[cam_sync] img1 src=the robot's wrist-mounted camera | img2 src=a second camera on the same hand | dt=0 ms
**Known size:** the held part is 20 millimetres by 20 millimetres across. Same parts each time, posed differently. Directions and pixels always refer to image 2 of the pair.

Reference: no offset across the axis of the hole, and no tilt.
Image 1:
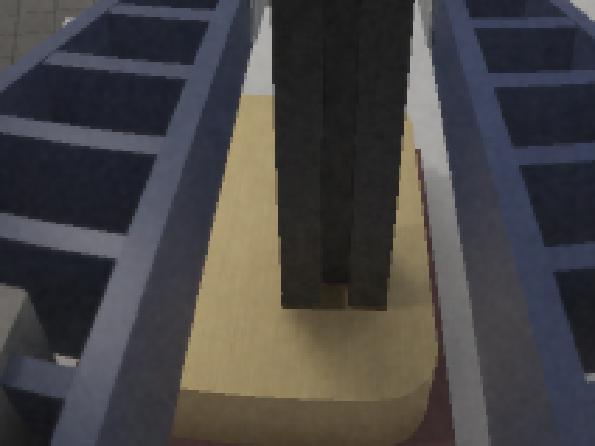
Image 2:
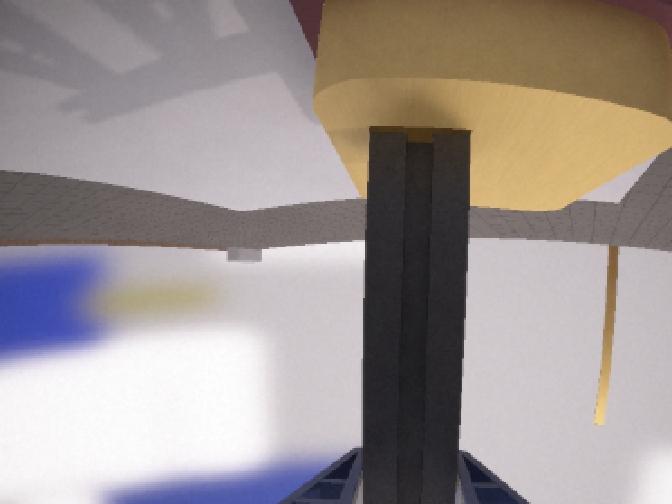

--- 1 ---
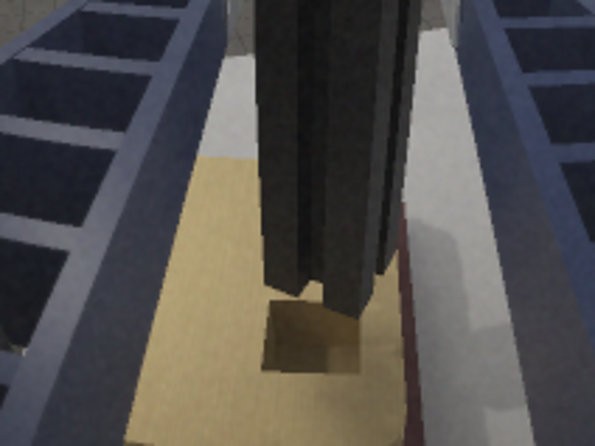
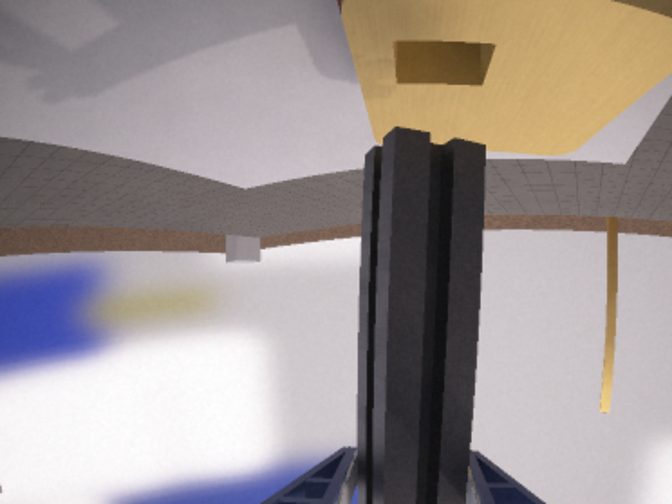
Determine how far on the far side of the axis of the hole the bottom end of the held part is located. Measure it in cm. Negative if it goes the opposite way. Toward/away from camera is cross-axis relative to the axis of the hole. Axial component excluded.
0.31
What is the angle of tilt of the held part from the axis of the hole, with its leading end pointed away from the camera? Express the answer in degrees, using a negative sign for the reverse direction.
0
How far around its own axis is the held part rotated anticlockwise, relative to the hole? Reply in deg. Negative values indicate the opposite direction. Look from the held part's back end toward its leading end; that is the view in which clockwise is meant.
-23

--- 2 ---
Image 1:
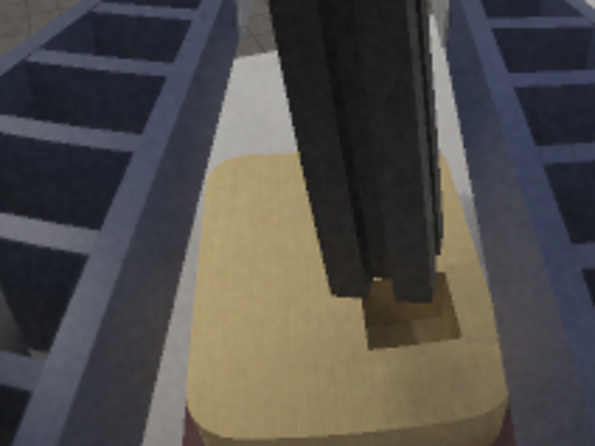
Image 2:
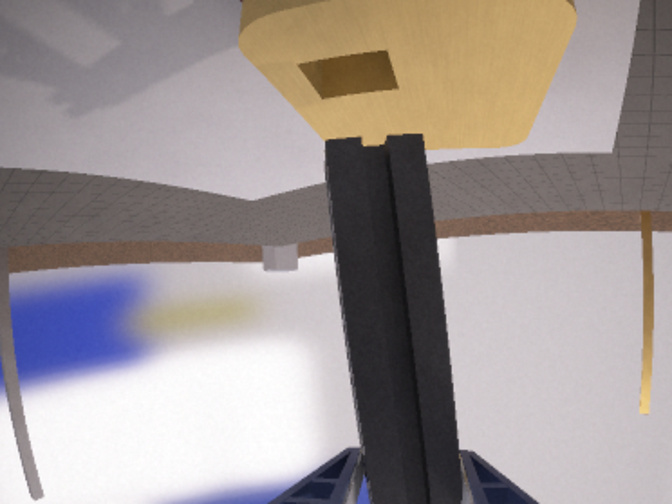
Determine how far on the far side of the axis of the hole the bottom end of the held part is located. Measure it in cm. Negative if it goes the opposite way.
-0.45
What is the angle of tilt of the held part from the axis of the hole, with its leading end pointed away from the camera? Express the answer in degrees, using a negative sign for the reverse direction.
1
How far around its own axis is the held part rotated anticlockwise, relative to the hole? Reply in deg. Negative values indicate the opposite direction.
-17

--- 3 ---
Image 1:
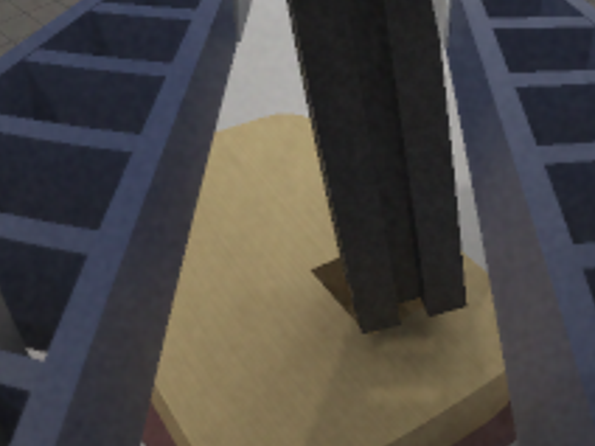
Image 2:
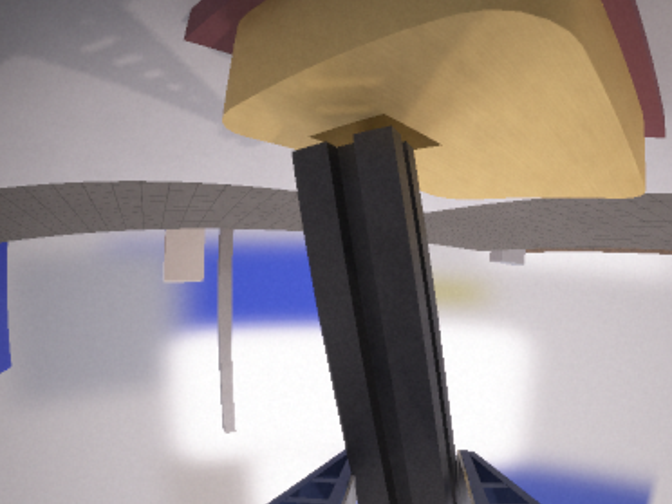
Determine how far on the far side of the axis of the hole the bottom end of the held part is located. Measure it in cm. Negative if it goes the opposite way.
-0.38
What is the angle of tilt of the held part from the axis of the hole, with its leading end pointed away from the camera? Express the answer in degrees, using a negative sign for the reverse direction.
-3
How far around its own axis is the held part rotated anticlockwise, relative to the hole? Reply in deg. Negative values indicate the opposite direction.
-23

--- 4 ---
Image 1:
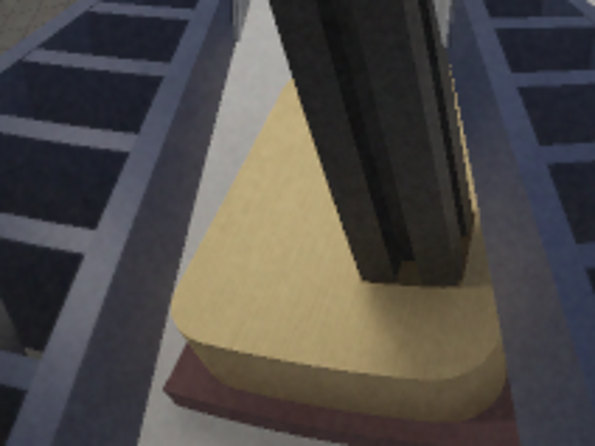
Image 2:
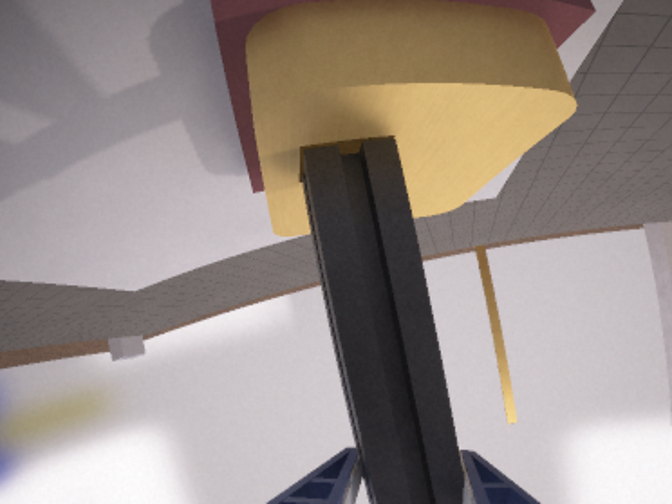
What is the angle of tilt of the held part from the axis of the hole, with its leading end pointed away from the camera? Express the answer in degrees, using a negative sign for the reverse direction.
0
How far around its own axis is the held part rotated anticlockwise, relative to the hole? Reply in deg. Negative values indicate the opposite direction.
0

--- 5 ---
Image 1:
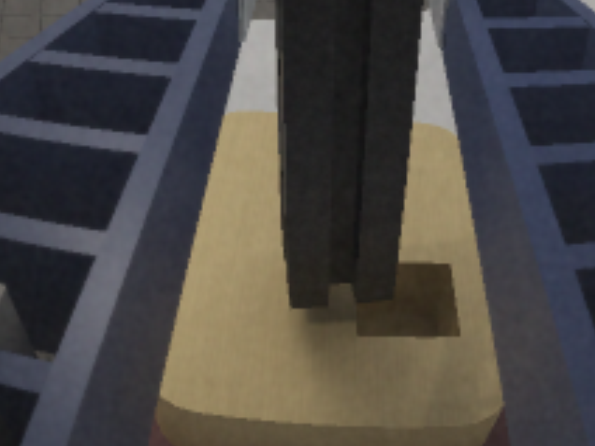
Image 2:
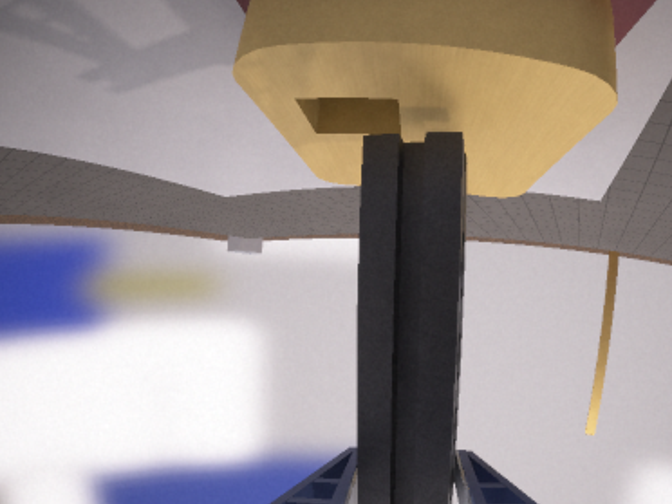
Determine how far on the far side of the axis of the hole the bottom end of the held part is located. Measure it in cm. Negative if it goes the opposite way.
0.14
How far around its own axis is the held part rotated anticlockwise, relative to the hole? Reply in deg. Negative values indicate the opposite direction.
9
